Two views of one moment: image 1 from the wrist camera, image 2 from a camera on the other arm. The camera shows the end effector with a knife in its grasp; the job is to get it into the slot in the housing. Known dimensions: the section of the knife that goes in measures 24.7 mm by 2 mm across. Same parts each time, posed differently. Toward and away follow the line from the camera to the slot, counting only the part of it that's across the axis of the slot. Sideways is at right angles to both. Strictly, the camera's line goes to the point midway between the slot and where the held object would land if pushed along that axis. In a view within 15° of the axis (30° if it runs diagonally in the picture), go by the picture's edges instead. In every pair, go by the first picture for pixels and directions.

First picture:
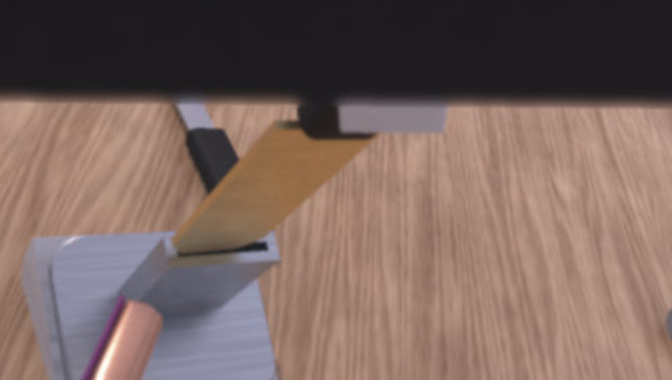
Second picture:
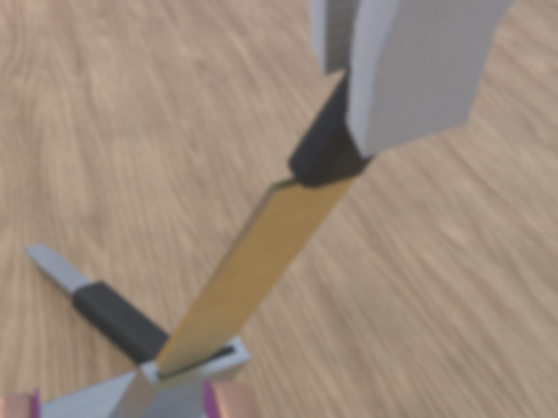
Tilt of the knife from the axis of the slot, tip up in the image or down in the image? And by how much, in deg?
0.0°
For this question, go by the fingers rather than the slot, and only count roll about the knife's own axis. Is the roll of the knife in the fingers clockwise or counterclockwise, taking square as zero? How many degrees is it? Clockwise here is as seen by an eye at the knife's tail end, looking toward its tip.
17.3° counterclockwise
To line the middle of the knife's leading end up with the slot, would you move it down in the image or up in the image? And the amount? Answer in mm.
1.3 mm up

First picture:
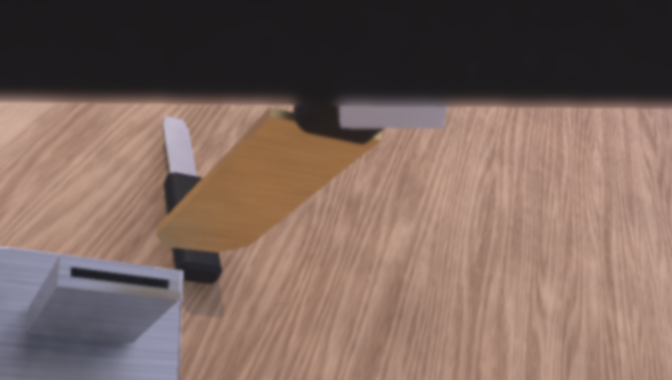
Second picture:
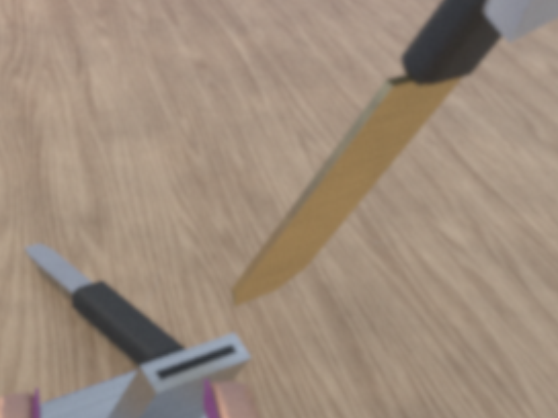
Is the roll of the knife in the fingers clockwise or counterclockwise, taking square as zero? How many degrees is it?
6.6° counterclockwise
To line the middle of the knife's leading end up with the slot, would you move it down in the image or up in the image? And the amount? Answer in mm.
5.7 mm down

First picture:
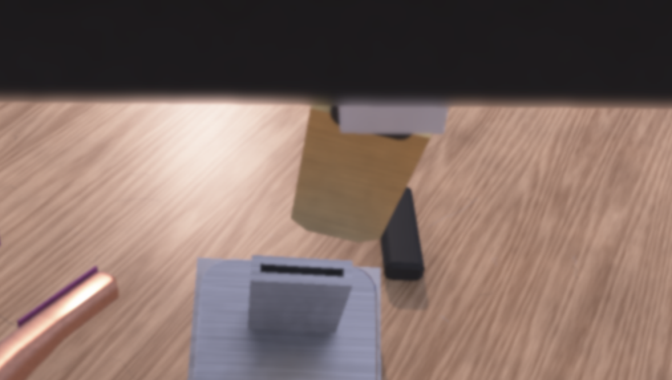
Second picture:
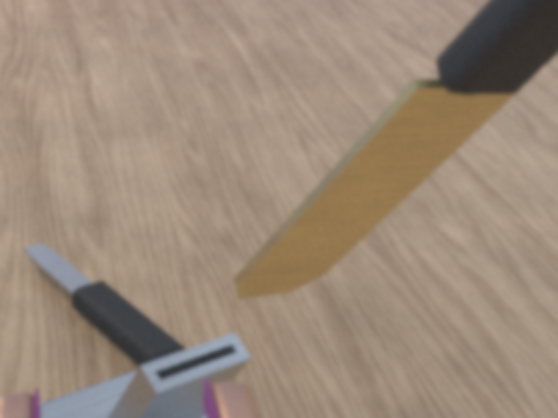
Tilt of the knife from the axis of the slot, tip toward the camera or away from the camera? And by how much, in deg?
5.6° away
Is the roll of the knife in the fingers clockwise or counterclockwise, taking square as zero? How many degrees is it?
9.7° clockwise

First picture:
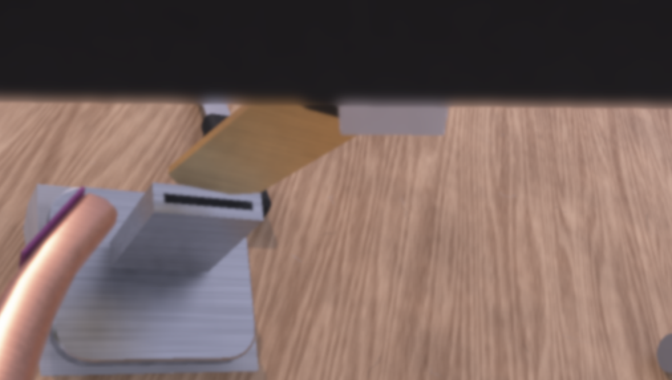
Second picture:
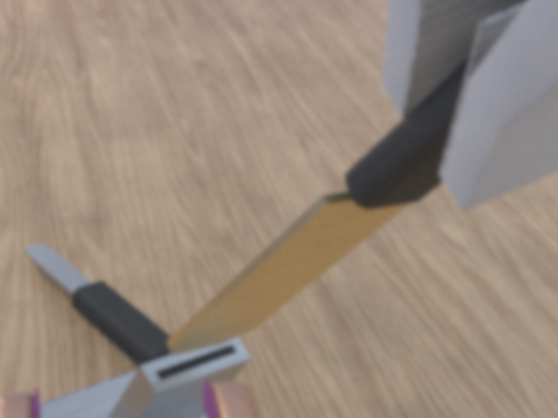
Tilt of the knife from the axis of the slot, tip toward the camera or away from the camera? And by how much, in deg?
7.2° away
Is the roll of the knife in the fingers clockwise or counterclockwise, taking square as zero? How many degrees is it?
2.7° counterclockwise
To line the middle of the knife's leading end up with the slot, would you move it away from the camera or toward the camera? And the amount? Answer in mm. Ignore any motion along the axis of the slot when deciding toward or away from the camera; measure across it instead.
2.6 mm away
